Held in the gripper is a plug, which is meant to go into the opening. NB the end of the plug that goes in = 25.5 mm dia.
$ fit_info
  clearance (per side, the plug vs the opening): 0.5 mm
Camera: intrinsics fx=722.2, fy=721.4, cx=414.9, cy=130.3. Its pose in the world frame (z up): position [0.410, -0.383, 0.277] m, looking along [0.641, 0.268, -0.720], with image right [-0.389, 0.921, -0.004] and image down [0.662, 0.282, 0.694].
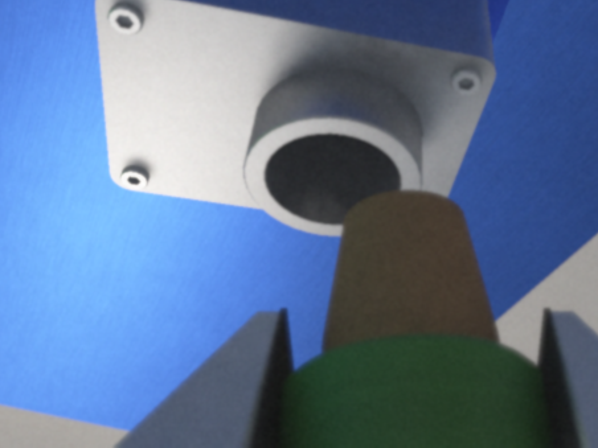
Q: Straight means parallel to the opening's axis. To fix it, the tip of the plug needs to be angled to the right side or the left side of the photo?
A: It needs to be angled to the right side.

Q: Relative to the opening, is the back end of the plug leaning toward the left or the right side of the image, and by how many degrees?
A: Toward the right side, 4 degrees

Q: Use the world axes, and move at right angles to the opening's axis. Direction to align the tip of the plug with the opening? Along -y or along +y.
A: -y

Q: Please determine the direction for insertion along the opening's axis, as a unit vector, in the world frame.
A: [0.00, 0.00, -1.00]

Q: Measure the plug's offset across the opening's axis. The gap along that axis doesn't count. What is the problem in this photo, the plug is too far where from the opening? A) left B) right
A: B

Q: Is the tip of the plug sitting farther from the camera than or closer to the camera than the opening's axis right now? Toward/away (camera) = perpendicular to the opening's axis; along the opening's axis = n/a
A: closer

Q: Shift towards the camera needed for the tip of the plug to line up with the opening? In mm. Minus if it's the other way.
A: -12.6

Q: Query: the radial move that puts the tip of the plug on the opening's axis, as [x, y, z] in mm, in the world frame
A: [16.0, -8.6, 0.0]

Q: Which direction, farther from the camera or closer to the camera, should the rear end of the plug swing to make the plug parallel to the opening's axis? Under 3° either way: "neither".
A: closer

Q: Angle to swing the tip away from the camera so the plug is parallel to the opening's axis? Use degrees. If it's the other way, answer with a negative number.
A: 7

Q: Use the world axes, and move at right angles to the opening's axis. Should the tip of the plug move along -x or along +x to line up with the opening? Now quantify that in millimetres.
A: +x, 16.0 mm
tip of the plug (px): [404, 224]
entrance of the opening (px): [333, 182]
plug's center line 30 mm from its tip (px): [414, 413]
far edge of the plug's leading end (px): [399, 254]
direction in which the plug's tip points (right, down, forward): [-0.05, -0.78, 0.63]
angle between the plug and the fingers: 22°
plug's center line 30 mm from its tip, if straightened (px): [401, 402]
